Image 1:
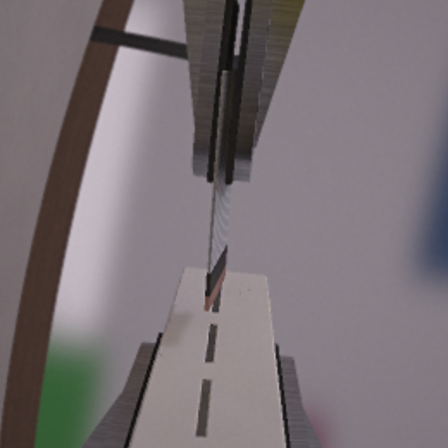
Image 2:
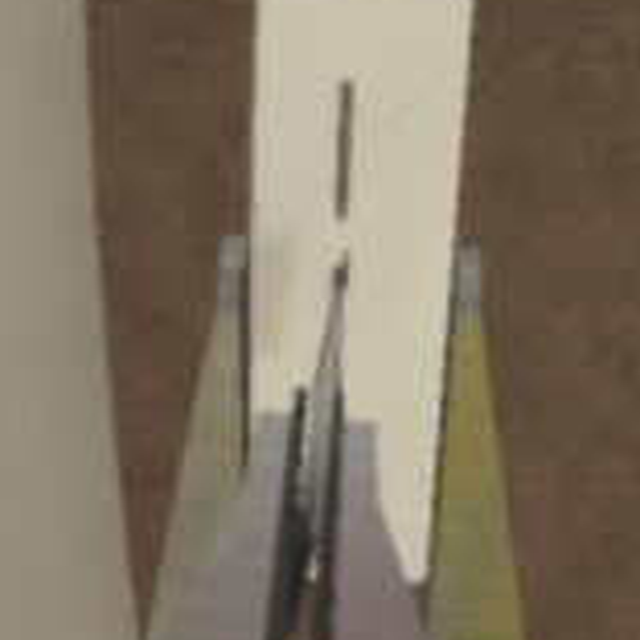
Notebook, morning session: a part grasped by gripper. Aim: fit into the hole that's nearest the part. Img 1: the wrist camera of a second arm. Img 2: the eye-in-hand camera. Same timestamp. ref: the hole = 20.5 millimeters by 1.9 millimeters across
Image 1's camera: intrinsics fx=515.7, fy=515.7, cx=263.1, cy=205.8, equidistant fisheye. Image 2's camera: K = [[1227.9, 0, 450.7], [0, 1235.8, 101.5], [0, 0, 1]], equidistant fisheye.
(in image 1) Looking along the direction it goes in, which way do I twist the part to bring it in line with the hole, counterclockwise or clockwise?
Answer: Twist it 9° counterclockwise.

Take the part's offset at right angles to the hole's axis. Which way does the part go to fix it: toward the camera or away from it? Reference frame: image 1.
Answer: Toward the camera, 8.1 mm.

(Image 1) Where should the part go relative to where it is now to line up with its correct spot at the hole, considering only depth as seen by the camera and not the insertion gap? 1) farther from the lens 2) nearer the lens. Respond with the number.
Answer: 2

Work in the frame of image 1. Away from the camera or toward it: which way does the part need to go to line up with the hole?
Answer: toward

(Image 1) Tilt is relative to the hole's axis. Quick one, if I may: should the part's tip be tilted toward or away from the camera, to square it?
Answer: Toward

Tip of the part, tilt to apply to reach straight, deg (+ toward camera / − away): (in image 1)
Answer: 4°

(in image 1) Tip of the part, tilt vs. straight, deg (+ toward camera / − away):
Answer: -4°

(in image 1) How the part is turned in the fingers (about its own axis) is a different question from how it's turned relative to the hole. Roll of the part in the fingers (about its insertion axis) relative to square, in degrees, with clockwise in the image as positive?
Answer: 6°
